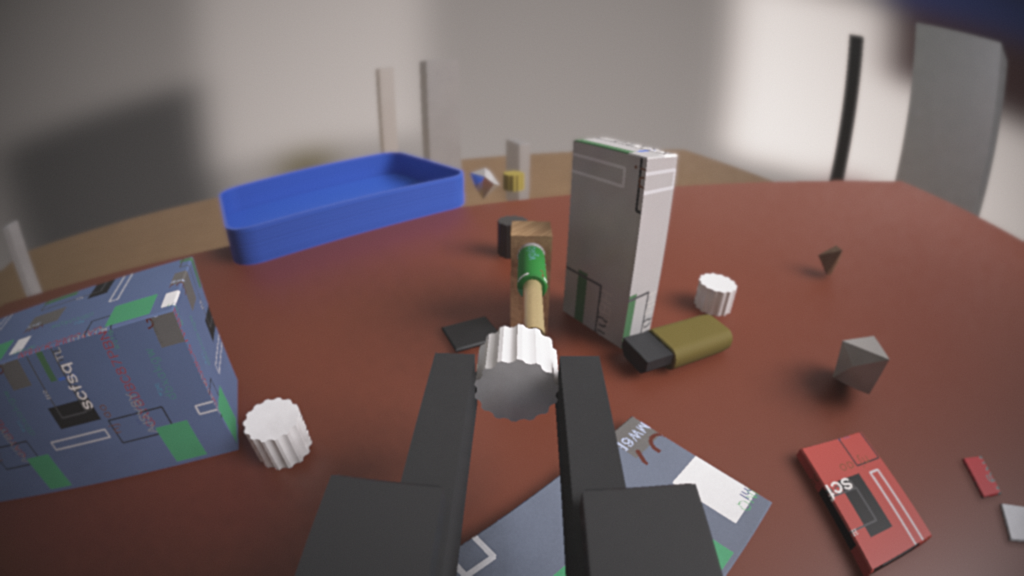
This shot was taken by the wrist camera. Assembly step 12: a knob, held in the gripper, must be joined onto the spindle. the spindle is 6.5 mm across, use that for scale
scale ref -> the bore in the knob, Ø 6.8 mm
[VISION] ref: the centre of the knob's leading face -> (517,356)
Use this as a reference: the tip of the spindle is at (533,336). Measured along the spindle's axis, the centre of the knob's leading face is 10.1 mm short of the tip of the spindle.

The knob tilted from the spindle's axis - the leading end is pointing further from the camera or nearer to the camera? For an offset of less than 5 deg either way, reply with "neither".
neither
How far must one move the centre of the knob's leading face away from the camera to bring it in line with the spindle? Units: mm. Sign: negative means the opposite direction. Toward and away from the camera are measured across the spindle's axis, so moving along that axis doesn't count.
0.2
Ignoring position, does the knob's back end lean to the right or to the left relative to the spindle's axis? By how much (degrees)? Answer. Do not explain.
0.1 deg right
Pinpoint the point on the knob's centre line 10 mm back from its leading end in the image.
(516,380)
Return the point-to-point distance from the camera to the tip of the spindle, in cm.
12.7 cm
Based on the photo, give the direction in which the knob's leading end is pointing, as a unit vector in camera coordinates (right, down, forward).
[0.02, -0.48, 0.88]
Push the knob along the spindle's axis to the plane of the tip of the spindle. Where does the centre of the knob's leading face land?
(517,335)
